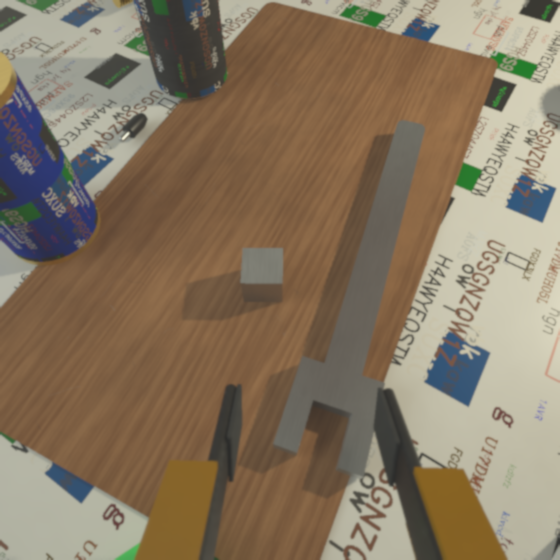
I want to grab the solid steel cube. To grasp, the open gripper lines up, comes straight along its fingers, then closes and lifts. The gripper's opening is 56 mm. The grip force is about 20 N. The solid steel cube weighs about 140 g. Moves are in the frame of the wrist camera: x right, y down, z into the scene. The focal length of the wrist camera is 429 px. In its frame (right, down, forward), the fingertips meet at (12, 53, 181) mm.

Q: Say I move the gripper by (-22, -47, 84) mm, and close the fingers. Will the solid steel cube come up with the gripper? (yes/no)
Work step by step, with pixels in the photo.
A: Open fingertips: (218, 288) and (309, 290)
Their height above the table: 27 mm
Way in: clear.
Between the pads: nothing. They close 4 mm short of it.
Answer: no

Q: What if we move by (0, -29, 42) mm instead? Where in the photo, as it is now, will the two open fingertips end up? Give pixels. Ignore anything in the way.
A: (249, 324) and (357, 327)

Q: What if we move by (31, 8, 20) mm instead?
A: (312, 409) and (433, 412)
